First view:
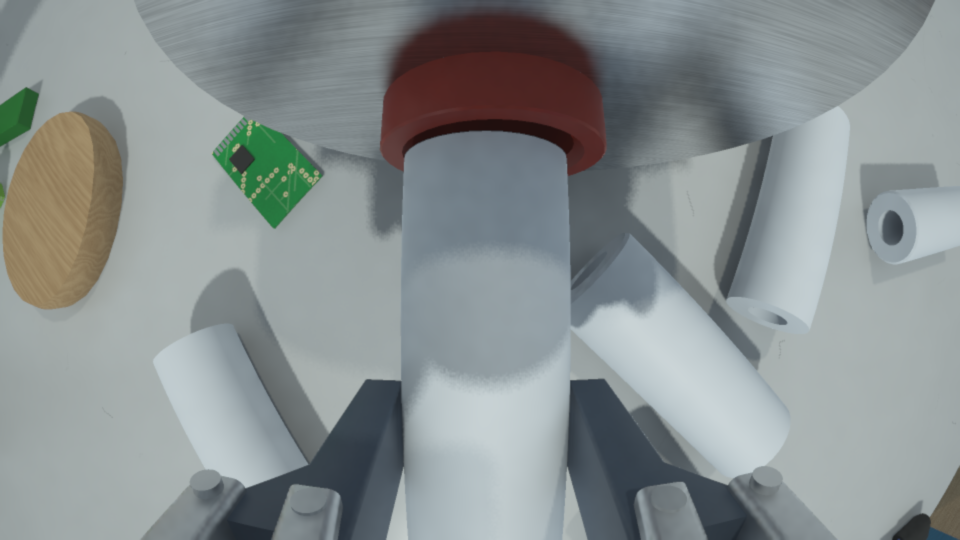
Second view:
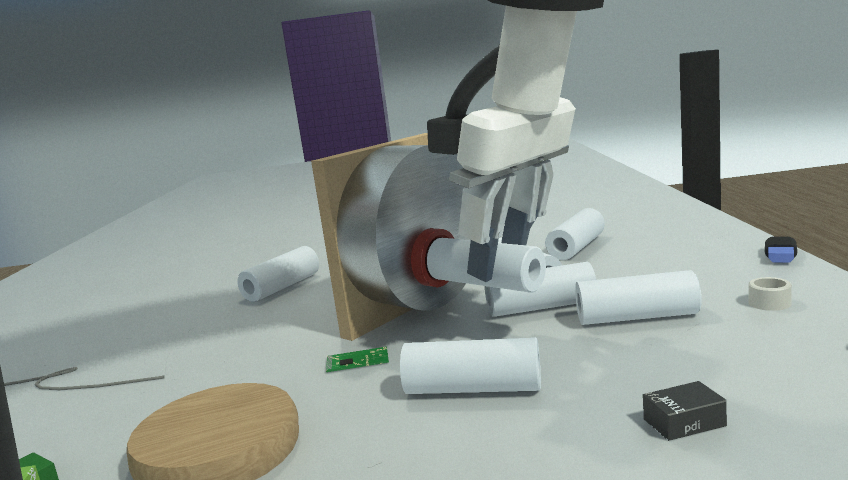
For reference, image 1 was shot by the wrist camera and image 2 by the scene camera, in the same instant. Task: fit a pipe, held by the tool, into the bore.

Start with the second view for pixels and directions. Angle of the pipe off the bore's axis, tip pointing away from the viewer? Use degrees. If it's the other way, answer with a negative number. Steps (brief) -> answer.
If it were straight, the pipe would be seen about 51° from end-on
It's seen about 51° from end-on
Its tail end leans 51 - 51 = 0°
Answer: 0
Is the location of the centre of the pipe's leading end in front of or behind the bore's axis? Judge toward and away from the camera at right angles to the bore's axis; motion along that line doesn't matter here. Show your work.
The second view: tip at [440, 258], bore at [440, 258]
The first view: tip at [485, 162], bore at [493, 156]
Let g be the gap along the axis, d the offset away from the second view's camera, and s the offset downward in the second view
s ≈ 0.2 mm
In the second view it looks 0.1 mm out along the axis: 0.78 g + 0.63 d = 0.1
In the first view it looks -1.6 mm across the axis (right is positive): 0.92 d - 0.39 s = -1.6
Solving: g = 1.5 mm, d = -1.7 mm
Answer: in front
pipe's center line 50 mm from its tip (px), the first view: [485, 413]
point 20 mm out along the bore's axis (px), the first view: [493, 253]
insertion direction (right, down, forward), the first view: [0.00, -1.00, 0.09]
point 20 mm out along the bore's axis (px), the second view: [460, 260]
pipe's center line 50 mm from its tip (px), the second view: [493, 264]
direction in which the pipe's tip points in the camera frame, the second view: [-0.76, -0.07, 0.65]
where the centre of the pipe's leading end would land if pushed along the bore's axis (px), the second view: [439, 258]
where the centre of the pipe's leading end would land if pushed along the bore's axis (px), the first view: [485, 155]
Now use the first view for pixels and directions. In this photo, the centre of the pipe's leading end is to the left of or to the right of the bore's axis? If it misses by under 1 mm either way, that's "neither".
left
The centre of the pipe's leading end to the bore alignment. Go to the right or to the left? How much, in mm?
right, 1.6 mm
